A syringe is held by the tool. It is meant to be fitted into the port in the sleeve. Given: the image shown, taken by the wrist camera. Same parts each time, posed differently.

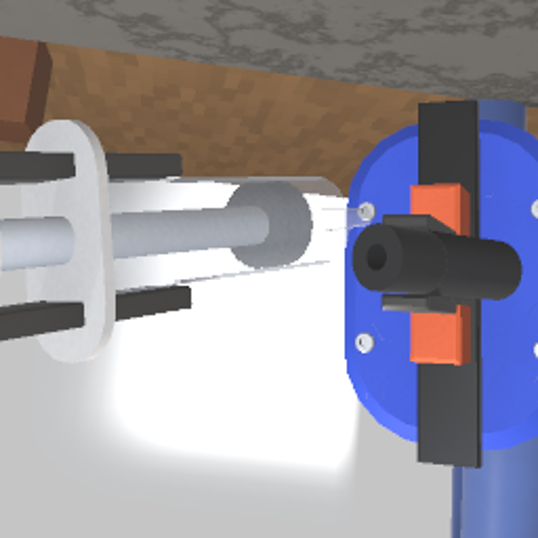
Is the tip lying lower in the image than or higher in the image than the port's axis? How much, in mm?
7.1 mm higher
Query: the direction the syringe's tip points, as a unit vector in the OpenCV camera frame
[0.67, 0.00, 0.74]
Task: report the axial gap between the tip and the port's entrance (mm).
5.4

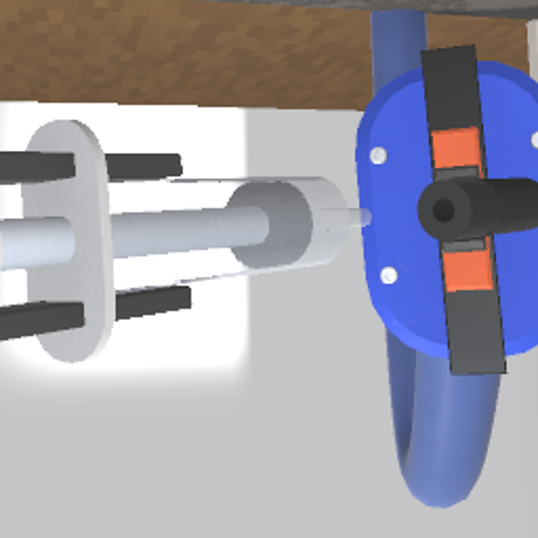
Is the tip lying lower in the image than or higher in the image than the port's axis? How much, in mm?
0.0 mm
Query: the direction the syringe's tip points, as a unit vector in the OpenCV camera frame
[0.67, 0.00, 0.74]
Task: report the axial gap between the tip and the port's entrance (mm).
28.2

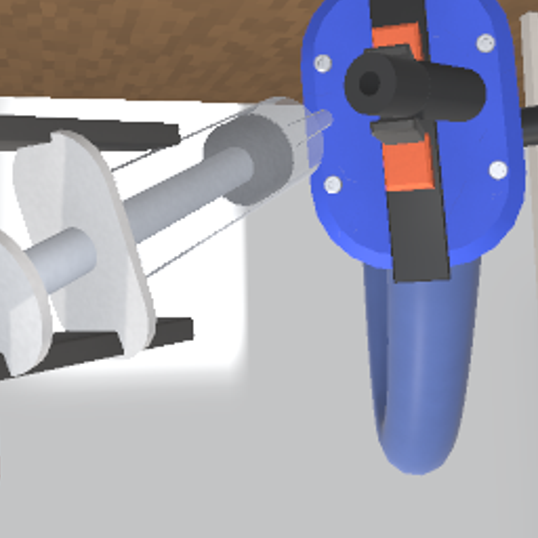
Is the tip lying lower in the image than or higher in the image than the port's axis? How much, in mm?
7.4 mm lower
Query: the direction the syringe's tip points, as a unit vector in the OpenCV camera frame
[0.53, -0.29, 0.80]
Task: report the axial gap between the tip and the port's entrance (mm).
16.1
